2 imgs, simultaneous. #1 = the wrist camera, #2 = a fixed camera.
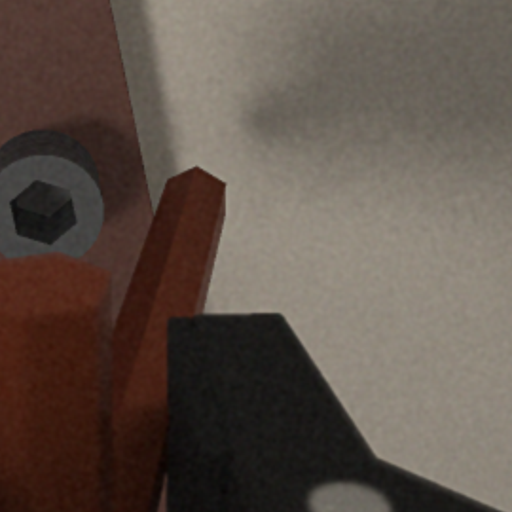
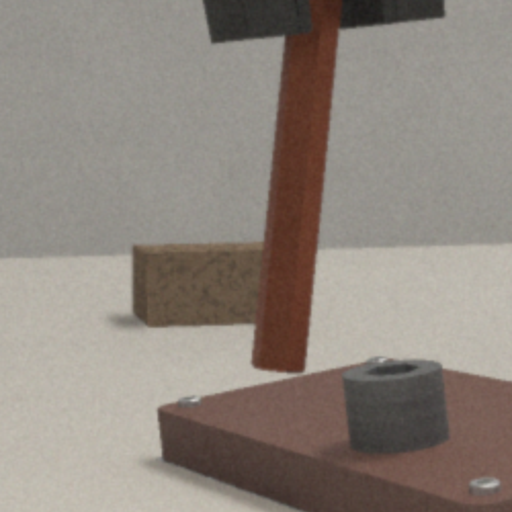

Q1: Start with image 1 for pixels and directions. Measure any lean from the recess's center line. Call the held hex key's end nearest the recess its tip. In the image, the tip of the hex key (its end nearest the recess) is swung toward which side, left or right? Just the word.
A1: right

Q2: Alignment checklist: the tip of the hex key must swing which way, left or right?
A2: left

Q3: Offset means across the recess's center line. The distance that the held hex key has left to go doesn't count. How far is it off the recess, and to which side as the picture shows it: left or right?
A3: 19.5 mm to the right

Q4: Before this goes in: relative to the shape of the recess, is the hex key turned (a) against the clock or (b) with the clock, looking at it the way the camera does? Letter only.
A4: b
